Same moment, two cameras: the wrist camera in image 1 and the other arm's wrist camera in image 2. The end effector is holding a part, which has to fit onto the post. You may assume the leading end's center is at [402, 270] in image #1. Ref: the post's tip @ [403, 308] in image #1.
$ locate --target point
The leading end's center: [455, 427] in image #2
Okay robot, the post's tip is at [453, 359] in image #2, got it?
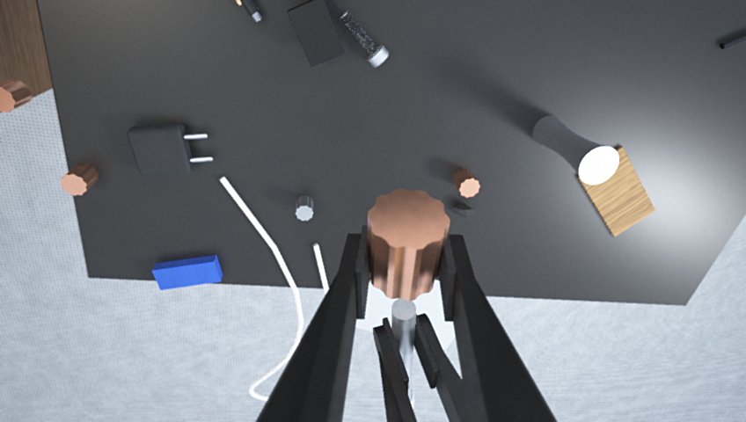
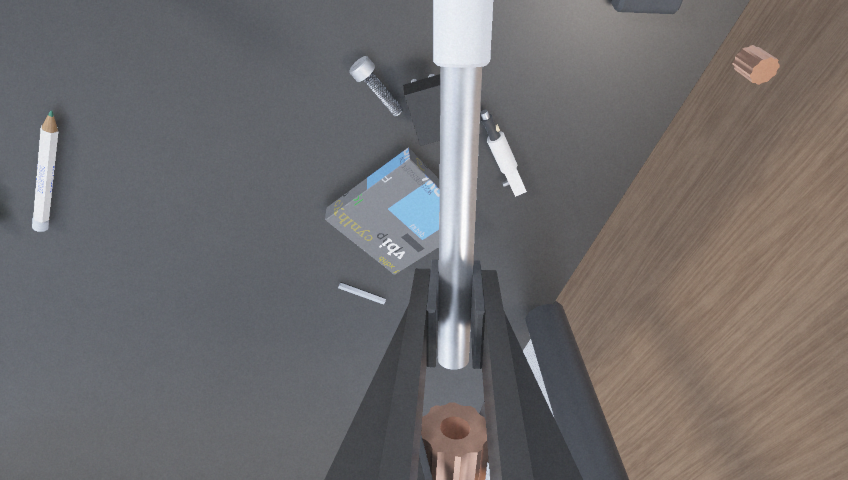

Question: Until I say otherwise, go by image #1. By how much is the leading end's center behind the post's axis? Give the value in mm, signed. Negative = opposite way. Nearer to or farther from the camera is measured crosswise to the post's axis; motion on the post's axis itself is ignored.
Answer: -1.4
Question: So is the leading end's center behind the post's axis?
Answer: no
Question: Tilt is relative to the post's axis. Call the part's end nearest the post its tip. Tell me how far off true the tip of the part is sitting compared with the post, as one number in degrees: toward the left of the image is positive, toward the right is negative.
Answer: 3°
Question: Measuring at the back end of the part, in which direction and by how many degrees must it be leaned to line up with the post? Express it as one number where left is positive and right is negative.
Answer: +3°
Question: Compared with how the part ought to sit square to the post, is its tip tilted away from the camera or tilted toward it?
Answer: Away from the camera
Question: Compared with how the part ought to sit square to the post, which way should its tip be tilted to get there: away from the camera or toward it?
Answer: Toward it
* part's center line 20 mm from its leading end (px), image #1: [408, 218]
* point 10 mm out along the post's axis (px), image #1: [404, 289]
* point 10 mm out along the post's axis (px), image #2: [452, 391]
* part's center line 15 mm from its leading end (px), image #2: [451, 471]
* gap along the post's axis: 20.7 mm
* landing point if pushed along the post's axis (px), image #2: [457, 362]
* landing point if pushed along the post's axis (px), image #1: [402, 312]
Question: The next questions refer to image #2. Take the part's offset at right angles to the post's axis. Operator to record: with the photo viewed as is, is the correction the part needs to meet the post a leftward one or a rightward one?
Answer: Leftward
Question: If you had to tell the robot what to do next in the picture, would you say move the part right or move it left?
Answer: I'd say move it left.
